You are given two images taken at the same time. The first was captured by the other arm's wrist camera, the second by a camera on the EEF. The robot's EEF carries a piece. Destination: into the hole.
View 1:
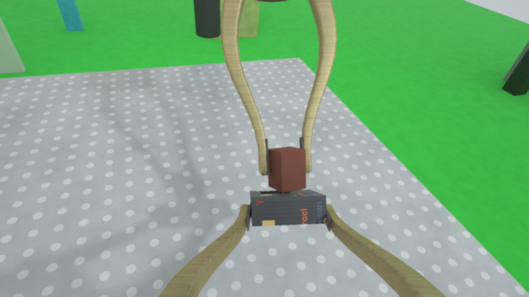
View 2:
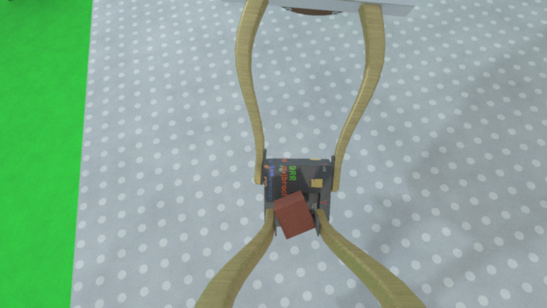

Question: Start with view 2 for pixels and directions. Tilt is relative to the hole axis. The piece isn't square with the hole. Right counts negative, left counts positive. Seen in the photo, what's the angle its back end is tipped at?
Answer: -3°

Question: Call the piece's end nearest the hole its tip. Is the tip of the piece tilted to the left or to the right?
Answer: The tip is tilted to the left.

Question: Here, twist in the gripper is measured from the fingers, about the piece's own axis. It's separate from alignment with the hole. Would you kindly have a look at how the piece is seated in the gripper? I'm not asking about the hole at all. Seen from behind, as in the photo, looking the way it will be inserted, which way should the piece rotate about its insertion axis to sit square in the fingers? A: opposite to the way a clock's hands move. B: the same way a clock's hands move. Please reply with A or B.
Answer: B

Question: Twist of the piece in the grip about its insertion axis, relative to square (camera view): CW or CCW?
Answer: CCW

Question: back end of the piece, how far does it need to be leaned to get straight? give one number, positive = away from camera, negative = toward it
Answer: +11°

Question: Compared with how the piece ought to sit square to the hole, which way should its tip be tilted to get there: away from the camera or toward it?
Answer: Toward it

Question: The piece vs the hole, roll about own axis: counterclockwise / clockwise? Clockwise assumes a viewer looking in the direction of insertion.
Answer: Counterclockwise

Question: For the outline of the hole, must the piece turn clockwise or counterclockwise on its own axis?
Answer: Clockwise
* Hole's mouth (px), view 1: (275, 192)
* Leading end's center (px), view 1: (286, 187)
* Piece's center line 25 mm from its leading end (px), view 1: (286, 150)
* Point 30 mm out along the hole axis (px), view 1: (274, 146)
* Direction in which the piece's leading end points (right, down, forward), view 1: [0.03, 0.99, 0.16]
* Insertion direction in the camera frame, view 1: [0.02, 1.00, -0.04]
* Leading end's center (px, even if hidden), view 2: (292, 208)
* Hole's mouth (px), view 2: (305, 206)
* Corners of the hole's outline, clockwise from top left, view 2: (290, 192), (320, 192), (319, 219), (290, 219)
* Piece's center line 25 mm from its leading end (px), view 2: (295, 218)
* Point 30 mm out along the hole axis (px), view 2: (308, 228)
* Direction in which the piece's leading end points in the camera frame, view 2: [0.00, -0.07, 1.00]
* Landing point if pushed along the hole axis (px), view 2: (292, 206)
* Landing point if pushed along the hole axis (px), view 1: (287, 191)

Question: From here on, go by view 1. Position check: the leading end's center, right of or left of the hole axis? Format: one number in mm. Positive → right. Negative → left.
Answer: 8

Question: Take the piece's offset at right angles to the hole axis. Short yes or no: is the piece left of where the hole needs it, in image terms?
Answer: No
